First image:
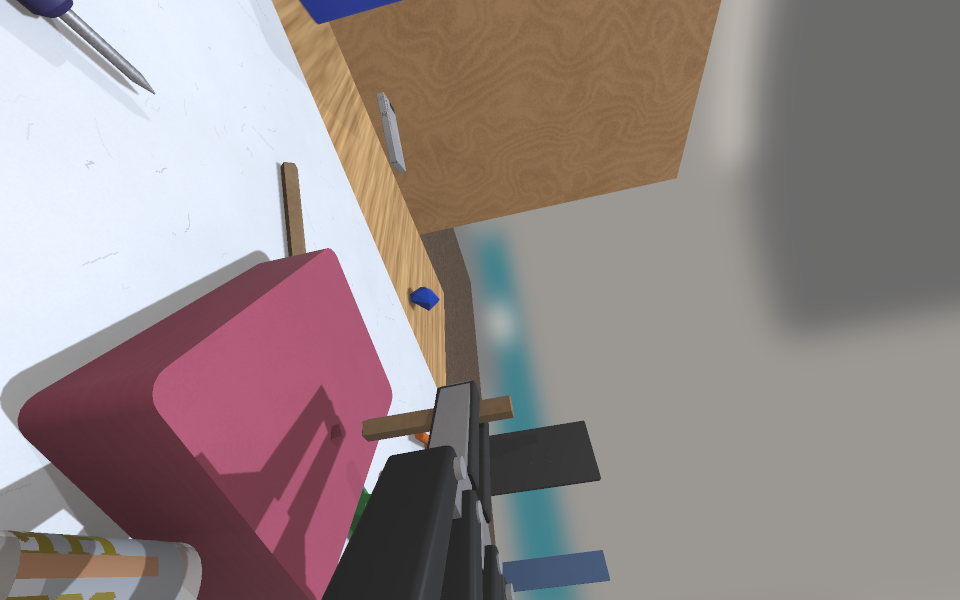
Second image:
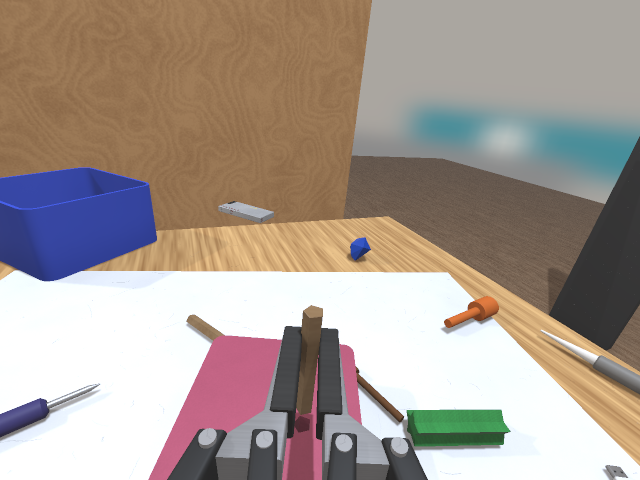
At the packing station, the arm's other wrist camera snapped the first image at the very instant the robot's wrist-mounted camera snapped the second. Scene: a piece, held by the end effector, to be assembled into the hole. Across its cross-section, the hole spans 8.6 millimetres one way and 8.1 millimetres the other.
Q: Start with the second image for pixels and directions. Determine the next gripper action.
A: It's lined up and straight, so push it straight in.
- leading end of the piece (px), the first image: (366, 429)
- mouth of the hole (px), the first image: (336, 434)
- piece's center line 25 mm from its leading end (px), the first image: (431, 419)
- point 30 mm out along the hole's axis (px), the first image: (413, 422)
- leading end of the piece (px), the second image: (304, 407)
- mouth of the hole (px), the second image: (302, 424)
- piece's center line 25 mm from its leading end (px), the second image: (308, 367)
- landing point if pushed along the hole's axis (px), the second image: (302, 424)
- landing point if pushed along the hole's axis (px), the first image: (336, 434)
